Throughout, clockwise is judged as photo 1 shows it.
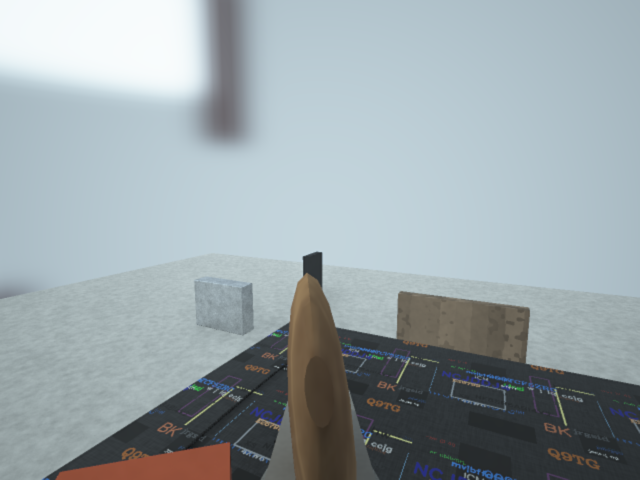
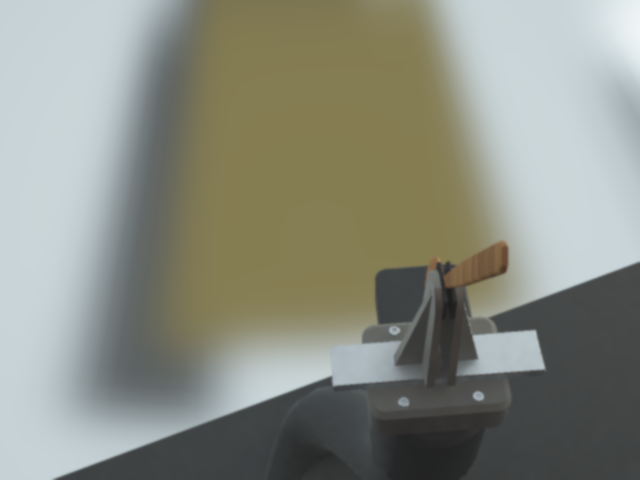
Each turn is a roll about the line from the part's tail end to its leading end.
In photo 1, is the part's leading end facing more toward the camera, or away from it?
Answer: away

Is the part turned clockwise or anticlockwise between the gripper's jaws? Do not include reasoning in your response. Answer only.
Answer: anticlockwise

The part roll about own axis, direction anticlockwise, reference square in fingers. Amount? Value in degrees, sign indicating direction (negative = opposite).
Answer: 6
